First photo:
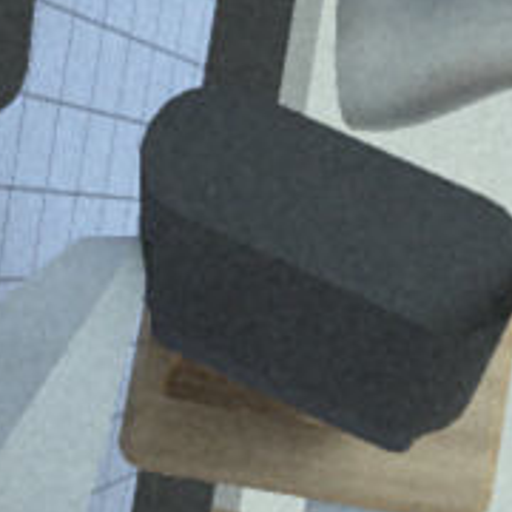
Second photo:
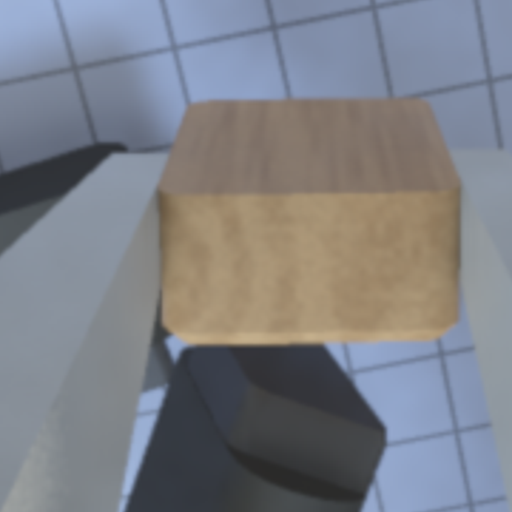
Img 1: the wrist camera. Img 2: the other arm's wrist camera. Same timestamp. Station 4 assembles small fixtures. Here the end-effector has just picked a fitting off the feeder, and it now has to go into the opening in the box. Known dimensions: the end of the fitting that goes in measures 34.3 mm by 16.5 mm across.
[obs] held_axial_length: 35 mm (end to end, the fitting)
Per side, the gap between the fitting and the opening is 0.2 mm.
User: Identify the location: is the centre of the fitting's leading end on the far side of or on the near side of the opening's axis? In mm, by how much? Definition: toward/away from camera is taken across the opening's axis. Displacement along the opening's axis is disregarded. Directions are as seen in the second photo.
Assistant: 0.1 mm to the near side
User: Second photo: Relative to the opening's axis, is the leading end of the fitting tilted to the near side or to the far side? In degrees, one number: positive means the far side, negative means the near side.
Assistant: 2
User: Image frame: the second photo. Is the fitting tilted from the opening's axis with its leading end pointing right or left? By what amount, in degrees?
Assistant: 20° right
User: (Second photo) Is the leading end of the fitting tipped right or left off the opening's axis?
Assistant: Right
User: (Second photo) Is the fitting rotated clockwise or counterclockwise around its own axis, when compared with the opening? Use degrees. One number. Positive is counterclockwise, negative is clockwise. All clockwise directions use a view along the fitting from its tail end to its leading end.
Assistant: -16
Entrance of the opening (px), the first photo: (302, 355)
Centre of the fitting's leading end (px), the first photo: (302, 347)
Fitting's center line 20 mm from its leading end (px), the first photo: (320, 270)
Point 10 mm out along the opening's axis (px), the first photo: (301, 348)
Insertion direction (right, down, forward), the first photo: [-0.02, 0.13, 0.99]
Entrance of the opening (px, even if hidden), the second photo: (287, 269)
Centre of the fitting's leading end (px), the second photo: (289, 361)
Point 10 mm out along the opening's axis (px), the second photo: (289, 350)
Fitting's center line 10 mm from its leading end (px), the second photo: (261, 437)
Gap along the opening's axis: 11.4 mm
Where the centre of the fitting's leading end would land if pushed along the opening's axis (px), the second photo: (287, 269)
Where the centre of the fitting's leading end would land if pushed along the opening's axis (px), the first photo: (303, 355)
